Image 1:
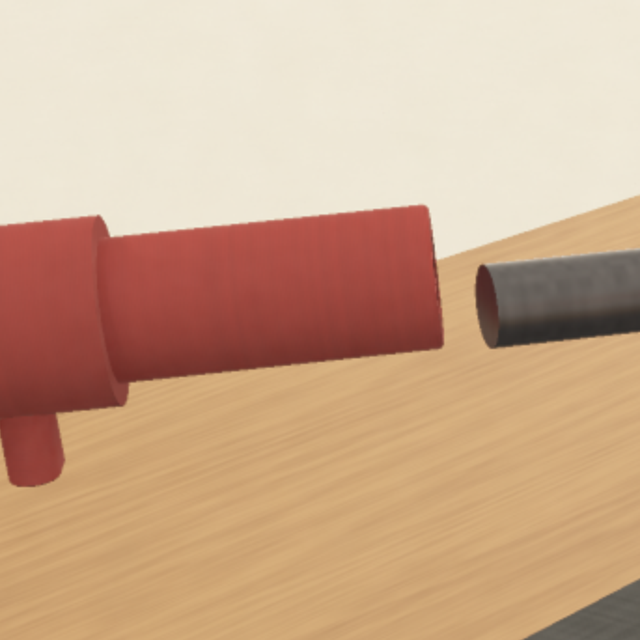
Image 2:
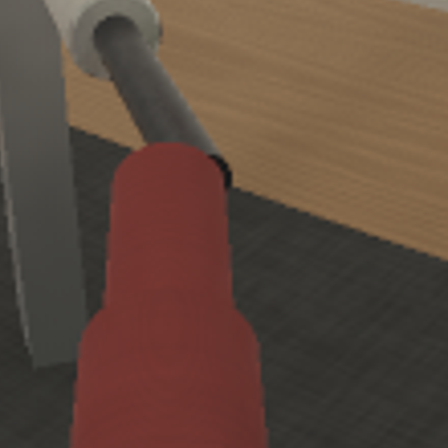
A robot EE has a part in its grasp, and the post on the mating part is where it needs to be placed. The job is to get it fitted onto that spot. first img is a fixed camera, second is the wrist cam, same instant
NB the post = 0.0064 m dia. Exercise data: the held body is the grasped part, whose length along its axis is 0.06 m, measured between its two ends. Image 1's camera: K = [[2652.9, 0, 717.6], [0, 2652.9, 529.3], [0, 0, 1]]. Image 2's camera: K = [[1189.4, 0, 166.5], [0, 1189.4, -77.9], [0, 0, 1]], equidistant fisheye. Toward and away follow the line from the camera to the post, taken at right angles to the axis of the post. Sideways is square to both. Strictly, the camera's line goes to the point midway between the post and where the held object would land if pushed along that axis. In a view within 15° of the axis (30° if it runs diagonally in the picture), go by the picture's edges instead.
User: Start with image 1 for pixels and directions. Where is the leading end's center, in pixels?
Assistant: (436, 276)
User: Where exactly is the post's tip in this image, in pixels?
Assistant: (486, 306)
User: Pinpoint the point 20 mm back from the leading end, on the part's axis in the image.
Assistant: (171, 304)
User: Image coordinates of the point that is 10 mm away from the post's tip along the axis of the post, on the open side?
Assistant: (356, 320)
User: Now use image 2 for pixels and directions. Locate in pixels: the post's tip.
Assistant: (202, 181)
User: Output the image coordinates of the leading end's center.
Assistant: (168, 188)
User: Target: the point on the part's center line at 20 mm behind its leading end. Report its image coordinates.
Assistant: (168, 320)
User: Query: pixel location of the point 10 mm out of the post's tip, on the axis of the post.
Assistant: (231, 230)
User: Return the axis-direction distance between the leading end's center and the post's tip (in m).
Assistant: 0.003
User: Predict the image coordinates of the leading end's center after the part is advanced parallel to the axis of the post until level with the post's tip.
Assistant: (161, 175)
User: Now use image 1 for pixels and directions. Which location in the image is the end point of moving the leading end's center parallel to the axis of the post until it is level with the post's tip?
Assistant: (471, 272)
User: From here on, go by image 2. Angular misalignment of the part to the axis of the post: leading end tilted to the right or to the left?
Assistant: Right
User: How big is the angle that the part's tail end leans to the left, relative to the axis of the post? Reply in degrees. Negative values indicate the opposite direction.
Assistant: 15
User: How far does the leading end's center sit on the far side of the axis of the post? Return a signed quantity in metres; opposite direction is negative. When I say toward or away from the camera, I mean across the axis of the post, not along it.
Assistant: -0.003
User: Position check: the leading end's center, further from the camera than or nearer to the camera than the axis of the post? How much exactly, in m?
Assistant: 0.003 m nearer
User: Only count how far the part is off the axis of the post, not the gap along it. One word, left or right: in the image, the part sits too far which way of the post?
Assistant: left
